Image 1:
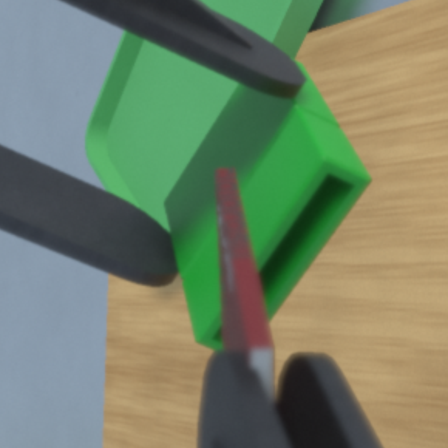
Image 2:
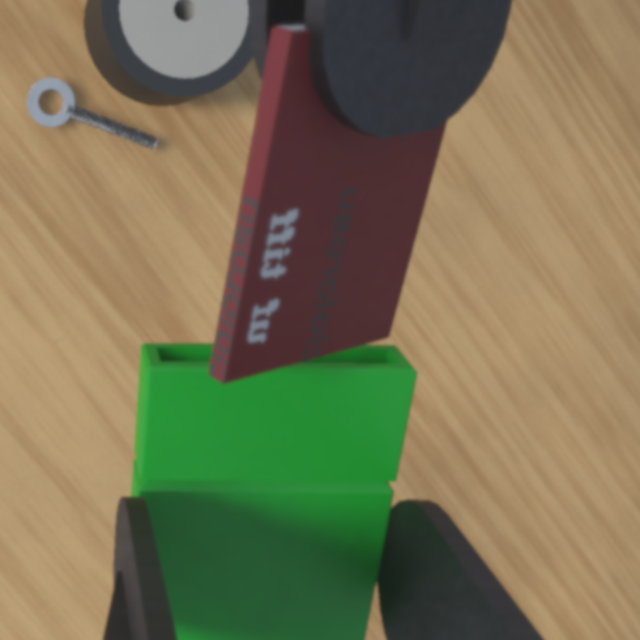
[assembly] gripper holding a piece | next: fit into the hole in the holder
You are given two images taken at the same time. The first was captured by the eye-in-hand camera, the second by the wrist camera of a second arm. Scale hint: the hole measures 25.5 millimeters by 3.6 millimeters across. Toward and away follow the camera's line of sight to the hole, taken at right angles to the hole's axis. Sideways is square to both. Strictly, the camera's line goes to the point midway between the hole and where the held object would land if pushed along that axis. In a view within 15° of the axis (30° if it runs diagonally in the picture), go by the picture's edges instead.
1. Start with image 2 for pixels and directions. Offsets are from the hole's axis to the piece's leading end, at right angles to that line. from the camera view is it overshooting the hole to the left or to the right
to the right

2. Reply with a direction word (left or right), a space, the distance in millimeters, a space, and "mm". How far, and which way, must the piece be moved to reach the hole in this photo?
left 3 mm

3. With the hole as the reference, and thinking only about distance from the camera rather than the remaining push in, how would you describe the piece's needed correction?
Further from the camera

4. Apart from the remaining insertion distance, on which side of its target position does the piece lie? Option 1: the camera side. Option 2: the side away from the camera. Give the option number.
1

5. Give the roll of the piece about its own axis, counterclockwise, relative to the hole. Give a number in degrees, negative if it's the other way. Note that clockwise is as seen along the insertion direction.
+33.2

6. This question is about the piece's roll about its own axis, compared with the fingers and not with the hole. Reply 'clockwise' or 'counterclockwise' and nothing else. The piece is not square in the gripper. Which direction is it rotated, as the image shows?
counterclockwise
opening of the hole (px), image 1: (280, 264)
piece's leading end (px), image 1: (227, 258)
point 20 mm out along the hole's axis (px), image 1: (319, 364)
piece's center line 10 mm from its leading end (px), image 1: (237, 310)
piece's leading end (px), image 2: (303, 356)
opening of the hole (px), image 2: (276, 355)
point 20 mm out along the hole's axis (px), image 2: (299, 175)
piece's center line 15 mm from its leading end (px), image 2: (336, 213)
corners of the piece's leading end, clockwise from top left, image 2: (207, 376), (372, 331), (388, 339), (223, 385)
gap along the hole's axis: 4 mm
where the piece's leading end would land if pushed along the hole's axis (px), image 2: (298, 387)
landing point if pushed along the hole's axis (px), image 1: (223, 243)
